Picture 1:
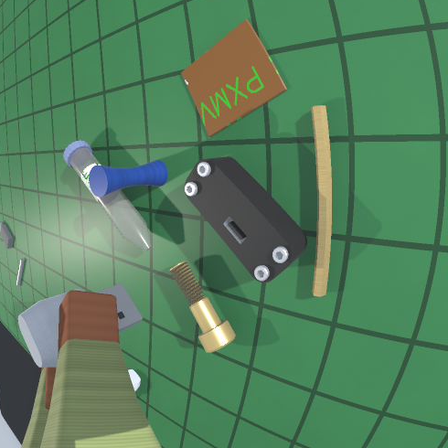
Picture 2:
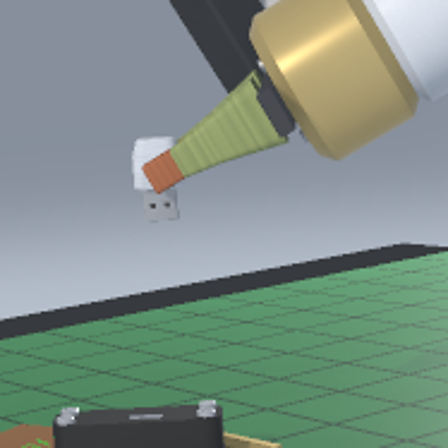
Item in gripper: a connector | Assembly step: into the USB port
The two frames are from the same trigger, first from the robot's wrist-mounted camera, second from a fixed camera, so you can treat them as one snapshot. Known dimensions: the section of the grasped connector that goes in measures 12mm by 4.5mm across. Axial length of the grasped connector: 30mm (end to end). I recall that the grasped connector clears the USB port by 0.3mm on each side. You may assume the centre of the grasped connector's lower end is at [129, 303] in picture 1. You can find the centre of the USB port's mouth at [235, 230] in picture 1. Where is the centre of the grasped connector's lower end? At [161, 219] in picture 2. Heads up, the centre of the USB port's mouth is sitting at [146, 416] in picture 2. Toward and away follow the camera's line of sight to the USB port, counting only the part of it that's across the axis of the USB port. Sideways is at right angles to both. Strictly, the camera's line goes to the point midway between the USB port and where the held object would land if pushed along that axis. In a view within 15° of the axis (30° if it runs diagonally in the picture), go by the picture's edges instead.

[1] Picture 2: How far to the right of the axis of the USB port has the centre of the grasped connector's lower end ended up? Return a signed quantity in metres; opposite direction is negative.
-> 0.0111

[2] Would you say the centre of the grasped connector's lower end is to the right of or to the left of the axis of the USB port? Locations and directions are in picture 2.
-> Right

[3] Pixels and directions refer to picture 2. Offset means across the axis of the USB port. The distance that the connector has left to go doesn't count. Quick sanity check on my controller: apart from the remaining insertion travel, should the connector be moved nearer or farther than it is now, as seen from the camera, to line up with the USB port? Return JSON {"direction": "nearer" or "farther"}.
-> {"direction": "nearer"}
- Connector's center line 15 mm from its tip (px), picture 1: [83, 322]
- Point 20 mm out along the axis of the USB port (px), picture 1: [209, 241]
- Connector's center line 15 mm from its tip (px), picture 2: [158, 179]
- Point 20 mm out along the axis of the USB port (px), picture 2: [142, 364]
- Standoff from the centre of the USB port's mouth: 0.0725 m
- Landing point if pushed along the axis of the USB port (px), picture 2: [175, 412]
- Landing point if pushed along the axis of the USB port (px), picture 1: [255, 242]

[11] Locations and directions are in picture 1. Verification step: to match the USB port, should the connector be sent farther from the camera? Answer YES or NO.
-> YES

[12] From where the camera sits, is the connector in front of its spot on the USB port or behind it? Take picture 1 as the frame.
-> in front
